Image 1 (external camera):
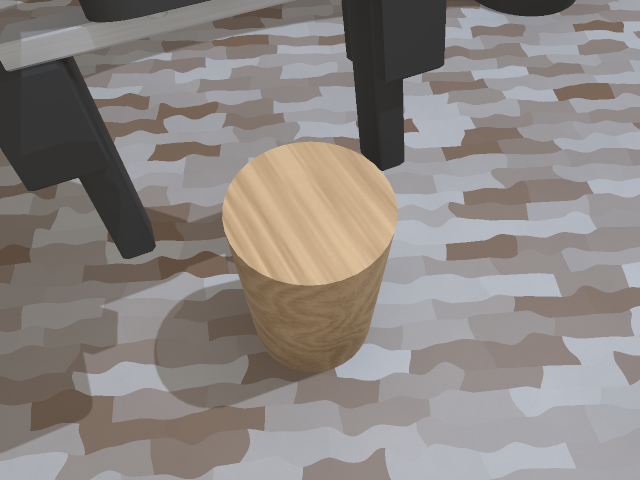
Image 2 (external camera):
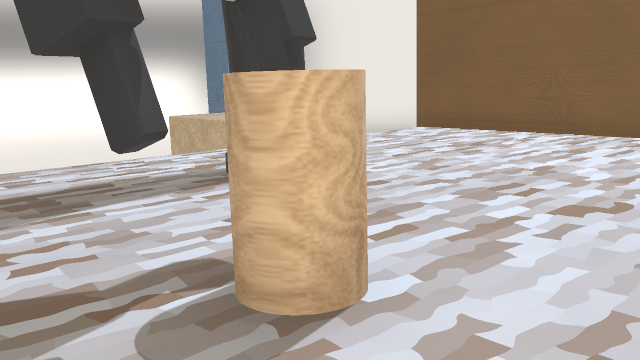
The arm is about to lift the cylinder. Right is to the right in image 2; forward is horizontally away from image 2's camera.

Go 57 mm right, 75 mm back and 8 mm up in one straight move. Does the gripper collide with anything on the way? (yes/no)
yes
